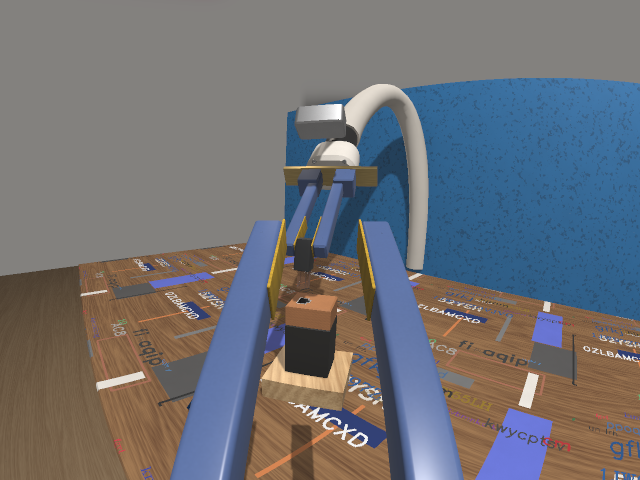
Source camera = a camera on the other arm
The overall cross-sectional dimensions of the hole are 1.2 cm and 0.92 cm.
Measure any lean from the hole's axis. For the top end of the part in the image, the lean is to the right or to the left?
right
